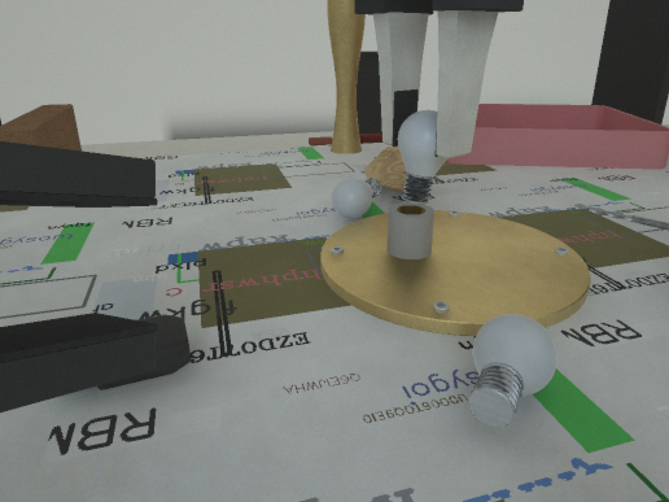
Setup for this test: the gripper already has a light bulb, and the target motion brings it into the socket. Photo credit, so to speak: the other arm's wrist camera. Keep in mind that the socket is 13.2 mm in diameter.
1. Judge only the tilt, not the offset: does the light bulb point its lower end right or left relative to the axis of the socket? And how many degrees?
7° left

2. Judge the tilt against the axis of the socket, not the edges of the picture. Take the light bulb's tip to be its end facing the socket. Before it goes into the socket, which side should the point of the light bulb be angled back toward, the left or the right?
It should be angled back toward the right.

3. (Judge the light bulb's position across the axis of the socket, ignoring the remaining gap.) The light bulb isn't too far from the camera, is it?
No, it isn't.

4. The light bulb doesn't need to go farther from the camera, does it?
Yes, it does.

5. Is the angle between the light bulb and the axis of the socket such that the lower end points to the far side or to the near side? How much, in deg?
3° to the near side

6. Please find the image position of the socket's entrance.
(411, 209)

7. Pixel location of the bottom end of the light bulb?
(415, 200)

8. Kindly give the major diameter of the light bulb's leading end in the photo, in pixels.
27

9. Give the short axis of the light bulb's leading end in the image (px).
7

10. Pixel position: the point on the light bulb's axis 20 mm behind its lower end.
(423, 154)

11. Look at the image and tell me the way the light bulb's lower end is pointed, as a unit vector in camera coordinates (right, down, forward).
[-0.13, 0.94, 0.32]

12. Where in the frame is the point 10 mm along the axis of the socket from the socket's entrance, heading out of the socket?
(412, 188)

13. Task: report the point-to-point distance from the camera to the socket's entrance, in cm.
22.6 cm

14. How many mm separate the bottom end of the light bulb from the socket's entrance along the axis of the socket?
8.3 mm

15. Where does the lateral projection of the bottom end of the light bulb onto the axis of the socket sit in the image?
(412, 192)

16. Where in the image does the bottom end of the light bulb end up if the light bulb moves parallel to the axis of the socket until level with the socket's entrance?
(414, 218)
